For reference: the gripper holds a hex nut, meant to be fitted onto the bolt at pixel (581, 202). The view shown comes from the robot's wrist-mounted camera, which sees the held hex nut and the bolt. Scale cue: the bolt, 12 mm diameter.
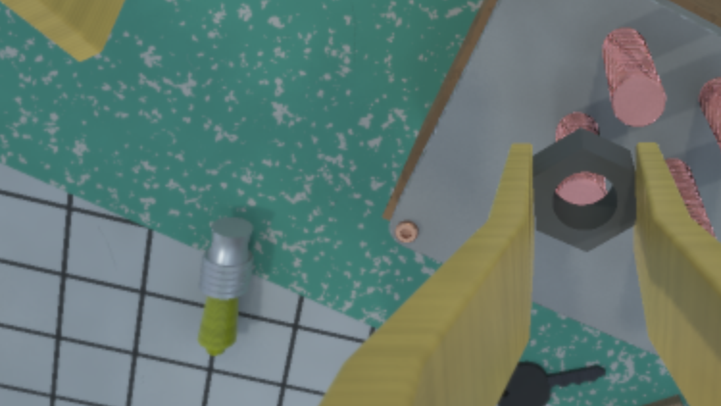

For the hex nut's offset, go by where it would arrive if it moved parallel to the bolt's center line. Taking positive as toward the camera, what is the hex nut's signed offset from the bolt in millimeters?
+13.2 mm
